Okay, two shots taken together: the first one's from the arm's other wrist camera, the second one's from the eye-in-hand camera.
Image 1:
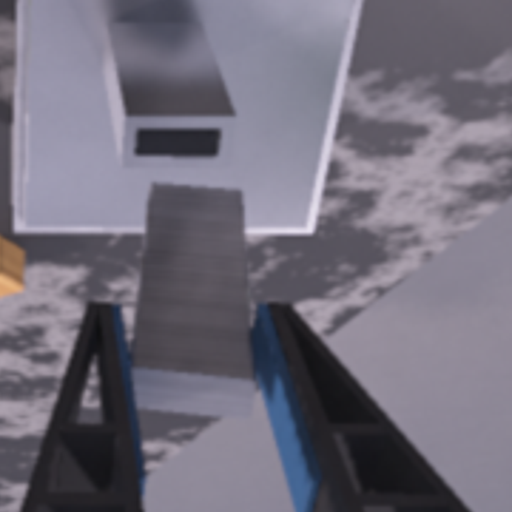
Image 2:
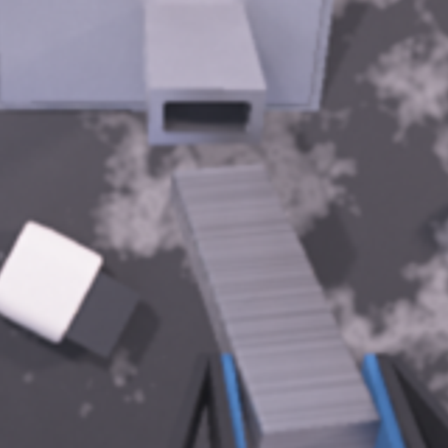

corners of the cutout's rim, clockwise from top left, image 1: [136, 127], [222, 127], [218, 157], [133, 156]
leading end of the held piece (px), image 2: [217, 182]
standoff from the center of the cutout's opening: 26 mm
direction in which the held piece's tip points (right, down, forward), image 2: [-0.16, -0.68, 0.72]
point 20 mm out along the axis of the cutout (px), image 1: [190, 191]
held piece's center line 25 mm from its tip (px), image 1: [192, 262]
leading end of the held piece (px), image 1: [194, 202]

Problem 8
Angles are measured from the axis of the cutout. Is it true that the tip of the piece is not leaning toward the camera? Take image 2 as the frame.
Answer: No

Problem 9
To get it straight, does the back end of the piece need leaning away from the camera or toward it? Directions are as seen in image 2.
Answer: Toward the camera
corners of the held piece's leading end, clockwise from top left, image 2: [171, 171], [265, 163], [261, 193], [169, 201]
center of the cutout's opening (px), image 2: [206, 117]

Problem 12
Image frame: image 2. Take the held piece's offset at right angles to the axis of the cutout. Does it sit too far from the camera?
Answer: Yes.

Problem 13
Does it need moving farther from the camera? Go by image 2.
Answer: No.

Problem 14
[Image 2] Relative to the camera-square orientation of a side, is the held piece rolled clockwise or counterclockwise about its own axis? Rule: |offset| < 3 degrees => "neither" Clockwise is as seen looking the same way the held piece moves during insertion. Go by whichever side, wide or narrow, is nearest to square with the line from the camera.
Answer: clockwise
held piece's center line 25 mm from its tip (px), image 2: [250, 267]
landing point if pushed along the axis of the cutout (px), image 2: [207, 122]
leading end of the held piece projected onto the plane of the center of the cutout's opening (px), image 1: [177, 137]
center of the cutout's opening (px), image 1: [177, 142]
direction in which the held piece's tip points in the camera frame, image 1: [0.17, -0.48, 0.86]
